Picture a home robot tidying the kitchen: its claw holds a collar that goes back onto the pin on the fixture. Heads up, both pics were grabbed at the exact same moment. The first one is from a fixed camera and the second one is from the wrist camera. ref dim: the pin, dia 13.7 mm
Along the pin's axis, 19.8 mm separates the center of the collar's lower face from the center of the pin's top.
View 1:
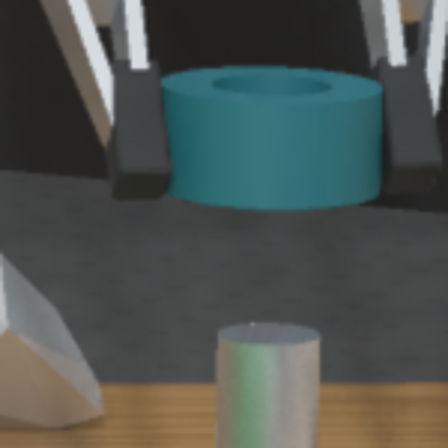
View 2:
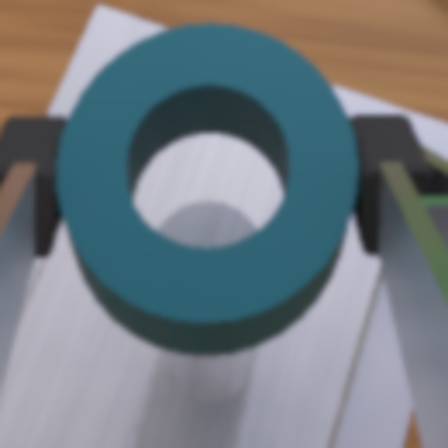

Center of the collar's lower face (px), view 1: [269, 189]
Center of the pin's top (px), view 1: [269, 334]
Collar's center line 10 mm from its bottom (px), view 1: [271, 116]
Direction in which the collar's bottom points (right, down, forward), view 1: [-0.05, 0.98, 0.20]
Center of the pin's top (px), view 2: [207, 259]
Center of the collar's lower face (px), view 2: [208, 208]
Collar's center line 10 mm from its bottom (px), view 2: [208, 177]
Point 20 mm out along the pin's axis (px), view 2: [205, 206]
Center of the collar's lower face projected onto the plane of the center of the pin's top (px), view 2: [209, 261]
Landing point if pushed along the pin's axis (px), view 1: [266, 333]
